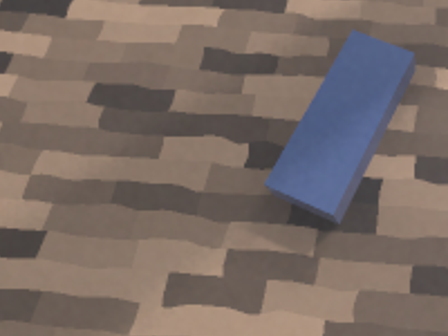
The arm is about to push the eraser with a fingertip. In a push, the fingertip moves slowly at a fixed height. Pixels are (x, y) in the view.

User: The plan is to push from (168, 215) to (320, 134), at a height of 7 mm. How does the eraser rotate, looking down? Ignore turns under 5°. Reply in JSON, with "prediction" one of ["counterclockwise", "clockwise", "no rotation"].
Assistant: {"prediction": "counterclockwise"}
